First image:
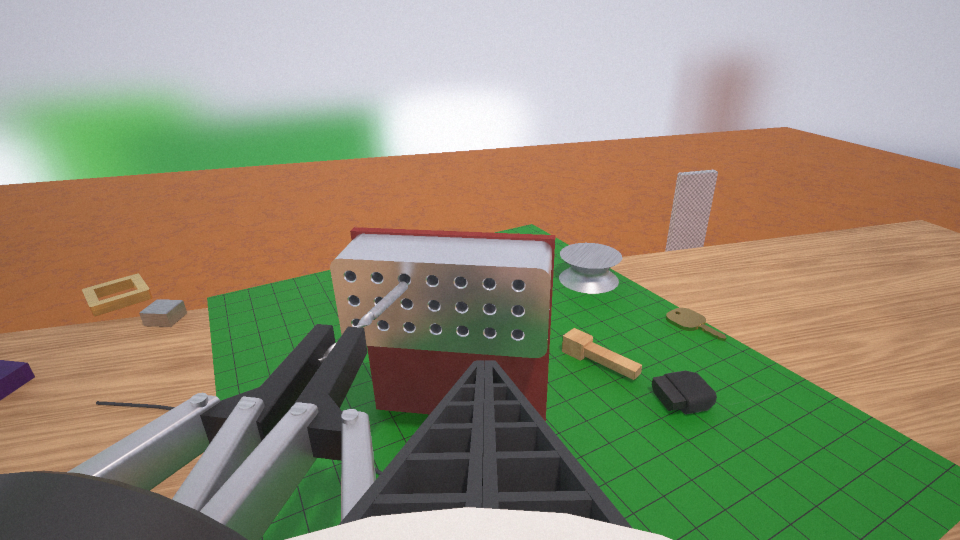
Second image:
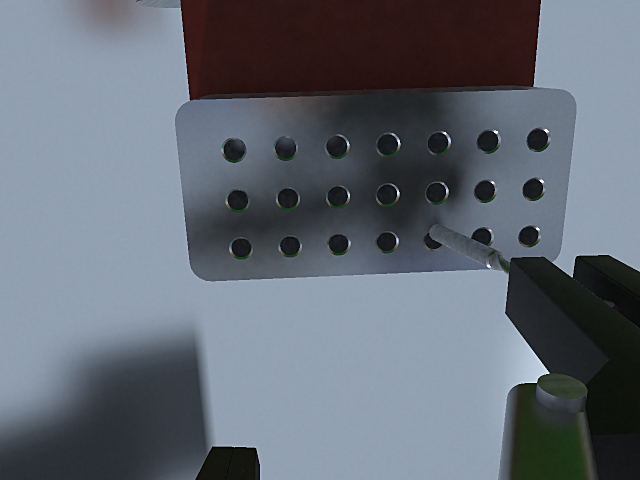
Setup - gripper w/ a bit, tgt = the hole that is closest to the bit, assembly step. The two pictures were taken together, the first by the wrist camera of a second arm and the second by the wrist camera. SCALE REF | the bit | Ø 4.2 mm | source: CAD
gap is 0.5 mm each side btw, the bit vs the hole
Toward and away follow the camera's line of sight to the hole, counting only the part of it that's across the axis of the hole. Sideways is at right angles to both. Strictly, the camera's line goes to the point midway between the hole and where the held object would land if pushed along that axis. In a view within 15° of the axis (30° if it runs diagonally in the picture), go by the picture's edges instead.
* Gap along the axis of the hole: 0.6 mm
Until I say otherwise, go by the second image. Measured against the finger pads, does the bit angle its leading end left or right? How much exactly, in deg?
Left, 14°
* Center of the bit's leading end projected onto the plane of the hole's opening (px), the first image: (404, 284)
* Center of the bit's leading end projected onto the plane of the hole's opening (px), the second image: (435, 231)
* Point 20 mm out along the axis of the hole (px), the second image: (457, 267)
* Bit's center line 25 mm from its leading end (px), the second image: (492, 259)
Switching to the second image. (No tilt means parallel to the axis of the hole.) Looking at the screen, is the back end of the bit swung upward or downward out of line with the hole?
upward
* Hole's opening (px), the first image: (404, 279)
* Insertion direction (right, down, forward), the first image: [0.15, -0.45, 0.88]
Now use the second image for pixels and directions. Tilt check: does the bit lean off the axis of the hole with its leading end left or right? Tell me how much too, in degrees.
Left, 14°
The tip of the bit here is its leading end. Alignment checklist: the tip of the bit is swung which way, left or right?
left
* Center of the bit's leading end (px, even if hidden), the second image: (435, 231)
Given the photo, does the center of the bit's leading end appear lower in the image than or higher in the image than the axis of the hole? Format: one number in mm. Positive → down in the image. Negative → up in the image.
-2.5
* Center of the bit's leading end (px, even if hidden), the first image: (404, 285)
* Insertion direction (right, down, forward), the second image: [-0.05, -0.30, 0.95]
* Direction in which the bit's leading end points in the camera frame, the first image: [0.39, -0.45, 0.80]
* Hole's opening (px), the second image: (434, 240)
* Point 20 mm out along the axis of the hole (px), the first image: (390, 302)
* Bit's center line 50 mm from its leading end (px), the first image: (333, 351)
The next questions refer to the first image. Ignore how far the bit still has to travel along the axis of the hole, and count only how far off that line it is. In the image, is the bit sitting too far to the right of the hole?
Yes
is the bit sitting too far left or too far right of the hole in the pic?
too far right
